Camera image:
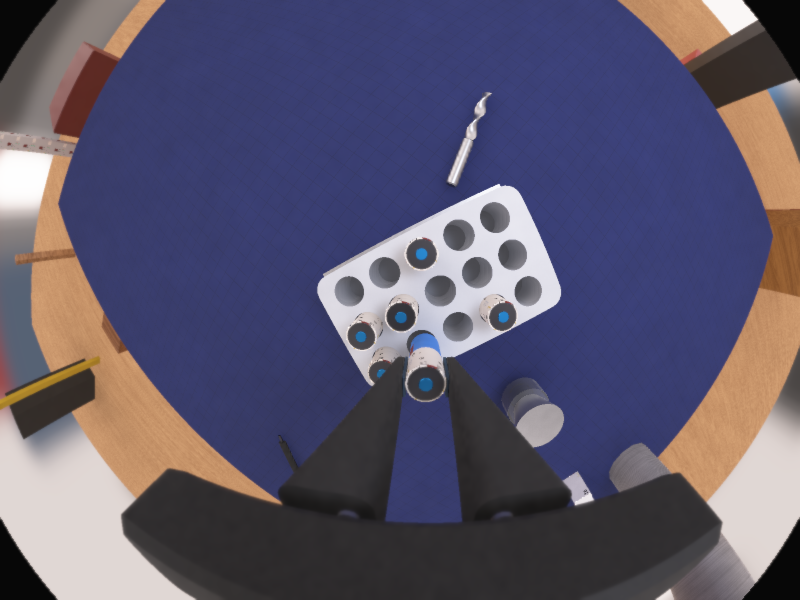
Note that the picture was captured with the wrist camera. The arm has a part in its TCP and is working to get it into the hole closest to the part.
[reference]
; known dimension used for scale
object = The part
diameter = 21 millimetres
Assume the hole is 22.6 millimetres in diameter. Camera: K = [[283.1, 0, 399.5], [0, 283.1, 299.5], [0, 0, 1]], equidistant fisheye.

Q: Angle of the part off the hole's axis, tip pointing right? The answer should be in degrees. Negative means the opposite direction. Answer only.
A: -0.2
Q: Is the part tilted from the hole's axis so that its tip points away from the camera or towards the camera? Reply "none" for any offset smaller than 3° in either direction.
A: away
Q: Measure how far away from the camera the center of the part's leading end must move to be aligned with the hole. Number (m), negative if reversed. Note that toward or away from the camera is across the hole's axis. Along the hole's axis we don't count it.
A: -0.0019
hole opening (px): (421, 344)
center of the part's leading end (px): (424, 347)
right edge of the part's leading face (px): (439, 346)
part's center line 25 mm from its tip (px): (425, 357)
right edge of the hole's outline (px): (437, 344)
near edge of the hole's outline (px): (421, 329)
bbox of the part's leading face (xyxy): [410, 333, 438, 360]
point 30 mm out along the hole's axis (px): (421, 359)
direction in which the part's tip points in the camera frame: [0.08, -0.11, 0.99]
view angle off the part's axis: 15.7°
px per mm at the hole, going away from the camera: 1.3
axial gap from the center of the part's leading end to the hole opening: 0.0008 m
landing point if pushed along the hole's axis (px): (424, 346)
